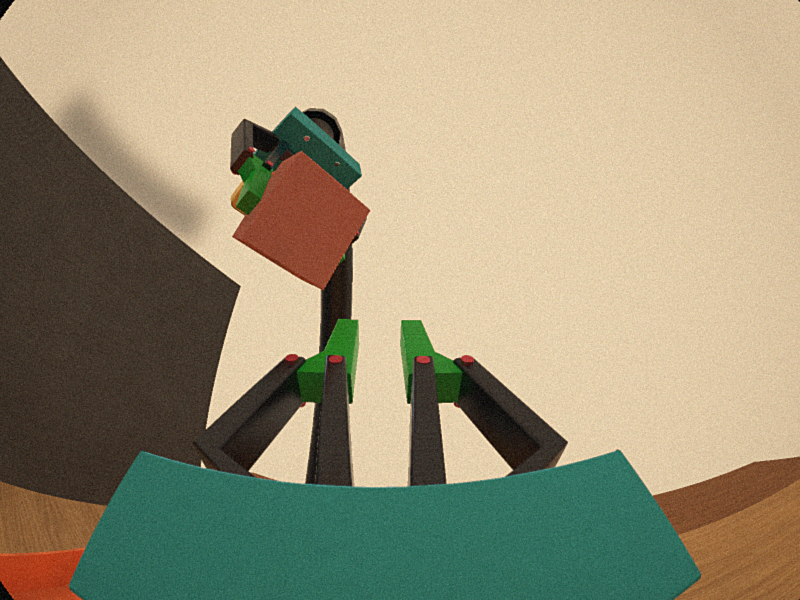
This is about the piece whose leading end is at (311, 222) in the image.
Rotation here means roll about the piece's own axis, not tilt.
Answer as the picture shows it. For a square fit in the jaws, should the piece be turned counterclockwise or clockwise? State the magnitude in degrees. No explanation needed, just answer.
0 degrees
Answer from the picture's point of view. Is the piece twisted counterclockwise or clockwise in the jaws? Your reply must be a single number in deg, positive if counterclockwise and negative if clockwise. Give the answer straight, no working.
0
